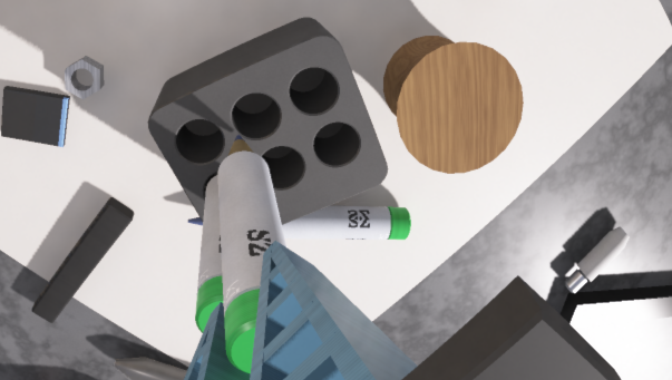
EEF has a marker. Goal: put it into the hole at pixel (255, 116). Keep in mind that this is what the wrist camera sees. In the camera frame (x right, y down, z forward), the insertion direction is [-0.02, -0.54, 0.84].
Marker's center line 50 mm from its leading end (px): (247, 203)
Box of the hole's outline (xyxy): [231, 93, 280, 139]
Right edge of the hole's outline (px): (280, 114)
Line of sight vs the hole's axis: 19 deg
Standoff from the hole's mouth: 2 mm
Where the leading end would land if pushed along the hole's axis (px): (238, 135)
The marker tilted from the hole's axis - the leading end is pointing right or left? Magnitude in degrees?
Left, 2 deg
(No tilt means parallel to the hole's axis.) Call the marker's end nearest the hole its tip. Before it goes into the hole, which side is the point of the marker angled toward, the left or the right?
It's angled toward the left.
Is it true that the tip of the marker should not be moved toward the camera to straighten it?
Yes
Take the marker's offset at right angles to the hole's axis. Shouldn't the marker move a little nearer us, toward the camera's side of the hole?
Yes
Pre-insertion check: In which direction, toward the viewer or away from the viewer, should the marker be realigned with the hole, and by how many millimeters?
Toward the viewer, 7 mm
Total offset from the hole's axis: 10 mm
